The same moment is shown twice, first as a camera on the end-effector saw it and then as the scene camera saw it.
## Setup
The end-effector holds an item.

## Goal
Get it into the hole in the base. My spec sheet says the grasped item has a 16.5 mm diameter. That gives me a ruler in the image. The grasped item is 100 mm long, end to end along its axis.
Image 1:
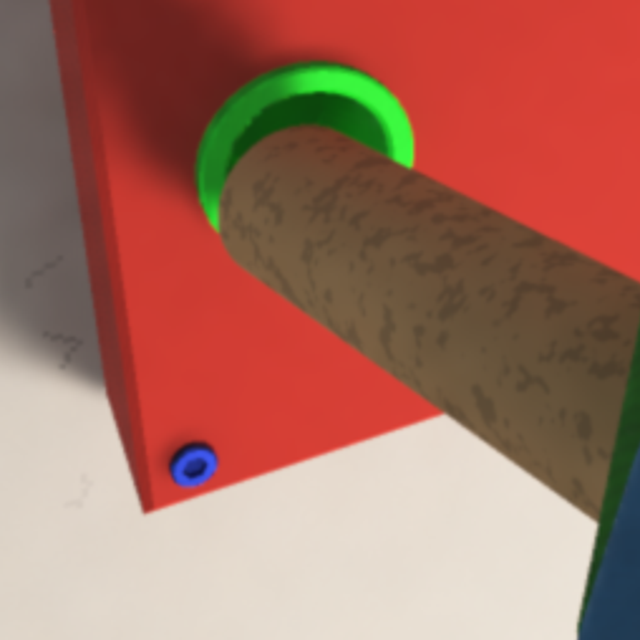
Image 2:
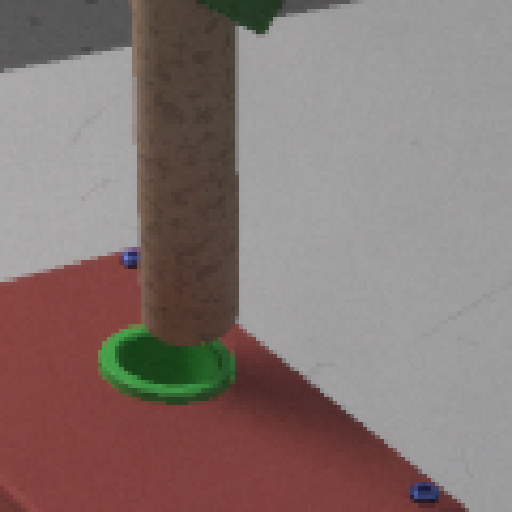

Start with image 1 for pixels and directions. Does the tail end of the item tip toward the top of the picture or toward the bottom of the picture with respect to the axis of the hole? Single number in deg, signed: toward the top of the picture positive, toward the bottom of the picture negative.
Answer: 4
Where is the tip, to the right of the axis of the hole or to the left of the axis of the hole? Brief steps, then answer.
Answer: Tip at [290, 198], hole at [311, 167]
Gap along the axis ≈ 6.0 mm
Pushed straight in, it lands at [275, 176]
Its miss has a component of 37.1 px to the left
Scale that way ≈ 9.65 px/mm
Offset = 37.1 / 9.65 = 3.8 mm
Answer: Left
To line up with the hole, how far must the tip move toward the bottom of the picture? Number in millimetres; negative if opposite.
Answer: -0.1
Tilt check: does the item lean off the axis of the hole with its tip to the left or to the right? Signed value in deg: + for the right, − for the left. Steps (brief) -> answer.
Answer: Tip at [290, 198]
50 mm back along its center line: [560, 360]
If it were straight, that would be at [456, 447]
The difference has a component of 119.4 px to the right
At about 12.72 px/mm, that's 119.4 / 12.72 = 9.4 mm
Its tail end leans asin(9.4 / 50) = 11° that way, so its tip points to the left
Answer: -11
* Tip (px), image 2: [189, 321]
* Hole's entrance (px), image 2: [168, 357]
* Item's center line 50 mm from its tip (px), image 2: [185, 82]
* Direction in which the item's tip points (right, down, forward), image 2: [0.12, 0.71, 0.69]
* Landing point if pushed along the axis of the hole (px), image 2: [186, 351]
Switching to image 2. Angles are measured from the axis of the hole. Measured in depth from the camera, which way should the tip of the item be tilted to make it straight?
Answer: Toward the camera
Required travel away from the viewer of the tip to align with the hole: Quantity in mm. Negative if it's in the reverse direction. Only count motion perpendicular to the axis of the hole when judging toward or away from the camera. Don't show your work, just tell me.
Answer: -2.5
